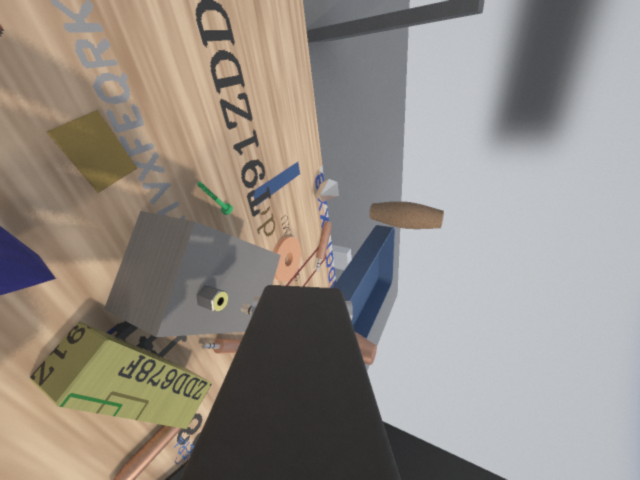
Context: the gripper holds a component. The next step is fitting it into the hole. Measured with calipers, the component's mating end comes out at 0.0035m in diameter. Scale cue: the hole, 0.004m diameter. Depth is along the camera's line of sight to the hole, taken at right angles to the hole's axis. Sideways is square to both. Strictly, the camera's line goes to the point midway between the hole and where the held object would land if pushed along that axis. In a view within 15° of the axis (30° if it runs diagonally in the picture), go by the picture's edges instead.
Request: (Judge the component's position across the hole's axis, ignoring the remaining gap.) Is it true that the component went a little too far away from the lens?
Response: No
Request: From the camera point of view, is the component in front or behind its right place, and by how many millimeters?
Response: In front, 3 mm
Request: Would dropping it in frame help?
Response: Yes
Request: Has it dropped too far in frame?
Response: No
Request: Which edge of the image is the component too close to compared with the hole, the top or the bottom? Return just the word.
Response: top
